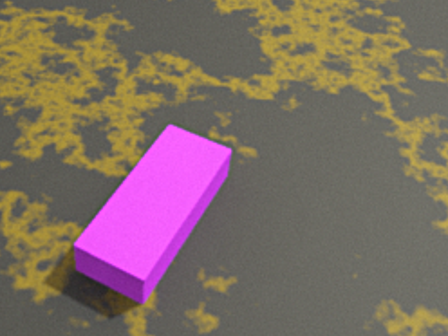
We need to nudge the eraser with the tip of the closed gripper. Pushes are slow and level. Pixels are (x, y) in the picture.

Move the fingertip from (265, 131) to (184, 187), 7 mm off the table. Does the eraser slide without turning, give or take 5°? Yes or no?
Yes
